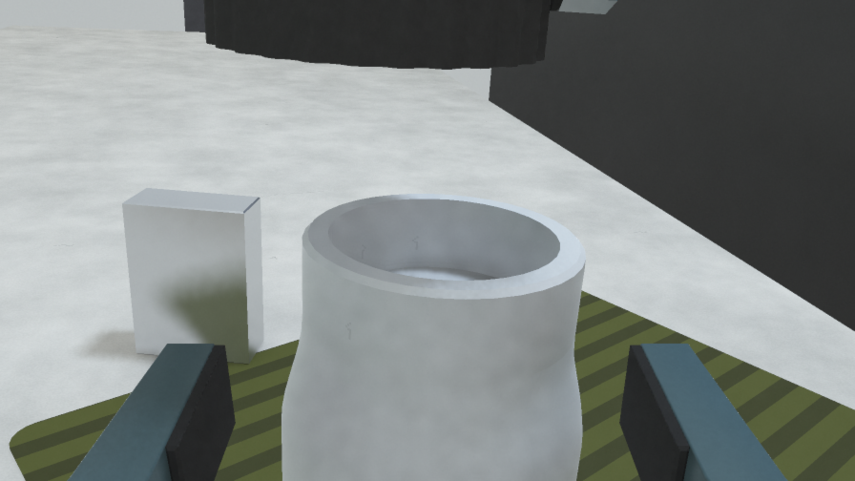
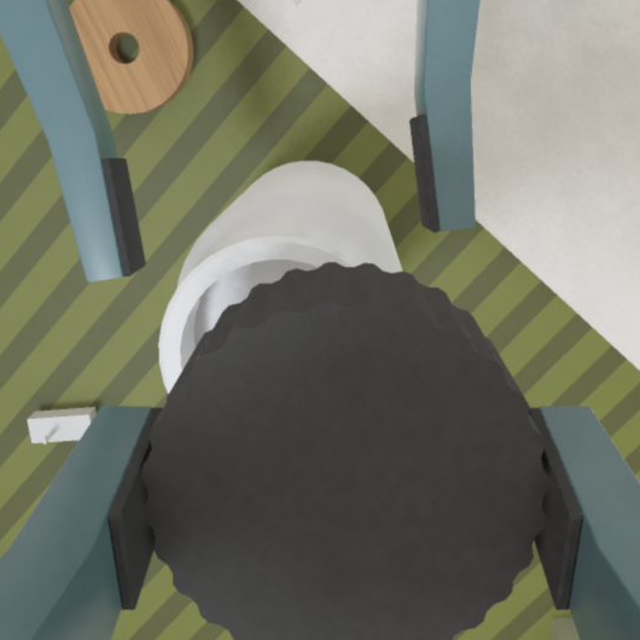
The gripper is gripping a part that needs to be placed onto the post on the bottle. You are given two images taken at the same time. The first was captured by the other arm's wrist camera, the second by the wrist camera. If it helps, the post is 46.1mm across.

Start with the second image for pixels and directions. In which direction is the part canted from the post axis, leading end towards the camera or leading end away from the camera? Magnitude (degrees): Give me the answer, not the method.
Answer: 0 deg

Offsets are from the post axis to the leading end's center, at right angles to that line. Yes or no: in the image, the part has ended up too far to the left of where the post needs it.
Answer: No

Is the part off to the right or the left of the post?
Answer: It's off to the right.
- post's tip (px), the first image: (444, 233)
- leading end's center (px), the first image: (378, 45)
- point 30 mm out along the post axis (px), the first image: (457, 45)
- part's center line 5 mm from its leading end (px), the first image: (379, 11)
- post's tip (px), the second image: (280, 358)
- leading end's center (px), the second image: (345, 424)
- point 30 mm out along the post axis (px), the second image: (264, 423)
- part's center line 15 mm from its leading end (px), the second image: (345, 471)
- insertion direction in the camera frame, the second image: [0.00, -0.25, 0.97]
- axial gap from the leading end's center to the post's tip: 29 mm
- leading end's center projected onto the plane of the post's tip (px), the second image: (345, 361)
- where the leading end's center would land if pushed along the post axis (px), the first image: (372, 225)

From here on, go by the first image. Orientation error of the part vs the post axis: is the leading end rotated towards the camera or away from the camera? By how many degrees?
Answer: 0 deg

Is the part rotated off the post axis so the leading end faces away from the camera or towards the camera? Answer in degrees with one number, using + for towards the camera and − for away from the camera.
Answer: 0
